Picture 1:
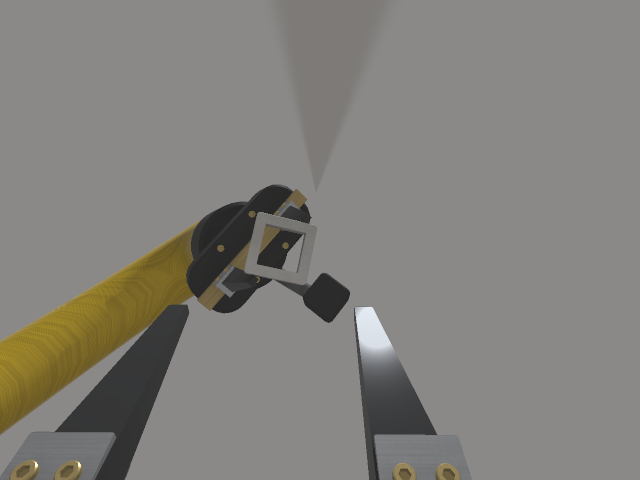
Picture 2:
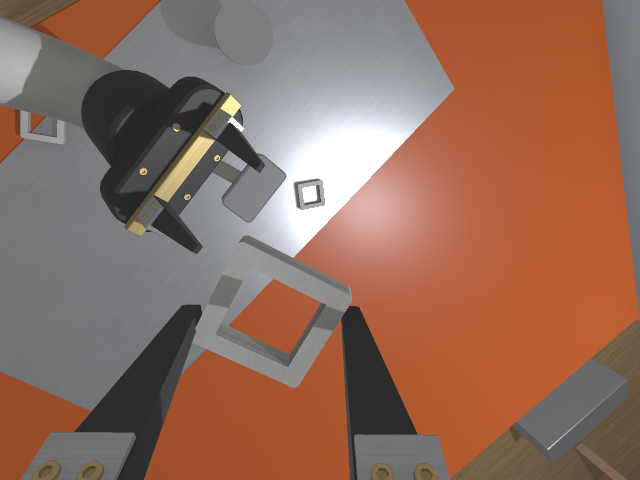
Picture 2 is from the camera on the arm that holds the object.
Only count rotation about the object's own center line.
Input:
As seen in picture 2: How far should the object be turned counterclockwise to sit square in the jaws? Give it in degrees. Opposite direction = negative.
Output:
28

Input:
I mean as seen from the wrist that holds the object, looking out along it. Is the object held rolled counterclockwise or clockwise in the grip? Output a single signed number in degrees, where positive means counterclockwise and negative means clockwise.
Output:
-28

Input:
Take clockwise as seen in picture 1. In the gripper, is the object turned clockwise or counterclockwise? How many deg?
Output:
counterclockwise, 28°

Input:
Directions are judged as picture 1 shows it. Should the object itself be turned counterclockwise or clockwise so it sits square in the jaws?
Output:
clockwise
